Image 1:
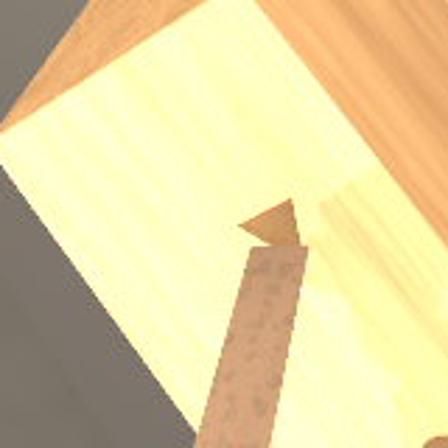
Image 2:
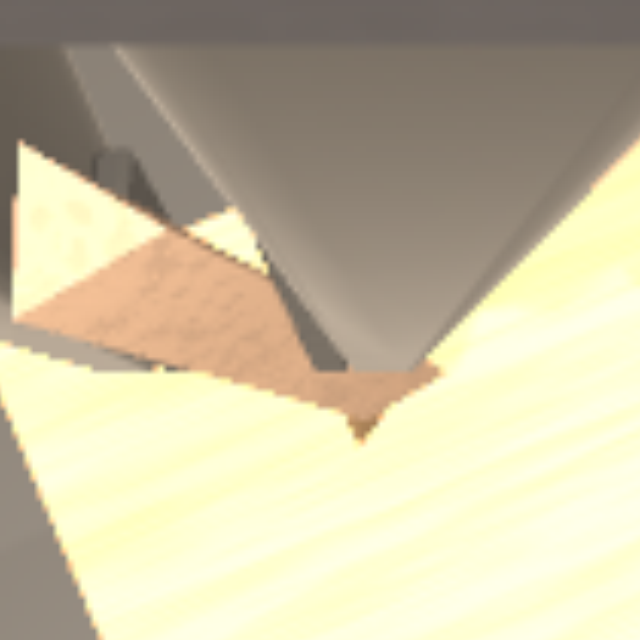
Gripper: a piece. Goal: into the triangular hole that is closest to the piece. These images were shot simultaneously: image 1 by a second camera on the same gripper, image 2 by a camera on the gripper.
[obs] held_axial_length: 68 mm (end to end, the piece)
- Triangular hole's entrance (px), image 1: [277, 230]
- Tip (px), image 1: [284, 263]
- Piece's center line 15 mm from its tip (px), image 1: [258, 378]
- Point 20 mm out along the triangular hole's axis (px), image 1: [237, 395]
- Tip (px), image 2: [394, 373]
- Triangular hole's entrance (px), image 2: [367, 382]
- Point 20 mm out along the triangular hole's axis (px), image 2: [327, 370]
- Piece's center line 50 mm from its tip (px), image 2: [200, 288]
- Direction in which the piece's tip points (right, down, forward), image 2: [0.07, 0.10, 0.99]
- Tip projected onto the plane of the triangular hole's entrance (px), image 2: [397, 374]
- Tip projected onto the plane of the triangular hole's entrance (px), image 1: [288, 248]

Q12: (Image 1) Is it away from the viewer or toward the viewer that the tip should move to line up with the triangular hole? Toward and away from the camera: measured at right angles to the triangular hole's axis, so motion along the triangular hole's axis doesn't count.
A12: Toward

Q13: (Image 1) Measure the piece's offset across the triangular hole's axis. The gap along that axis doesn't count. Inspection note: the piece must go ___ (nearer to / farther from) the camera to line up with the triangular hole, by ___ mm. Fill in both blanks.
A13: Nearer to, 2.0 mm

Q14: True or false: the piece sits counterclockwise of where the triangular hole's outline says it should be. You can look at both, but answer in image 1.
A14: False.

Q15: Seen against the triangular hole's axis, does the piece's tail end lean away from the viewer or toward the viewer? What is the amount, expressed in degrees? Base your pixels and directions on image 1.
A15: Toward, 6 degrees

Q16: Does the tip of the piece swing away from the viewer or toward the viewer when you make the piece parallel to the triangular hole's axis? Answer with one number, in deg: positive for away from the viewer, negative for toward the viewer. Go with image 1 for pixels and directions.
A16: -6

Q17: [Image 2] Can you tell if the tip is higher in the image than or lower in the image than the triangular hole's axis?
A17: Higher

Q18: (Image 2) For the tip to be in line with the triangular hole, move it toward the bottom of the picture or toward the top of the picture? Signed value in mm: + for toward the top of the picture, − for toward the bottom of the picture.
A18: -0.7
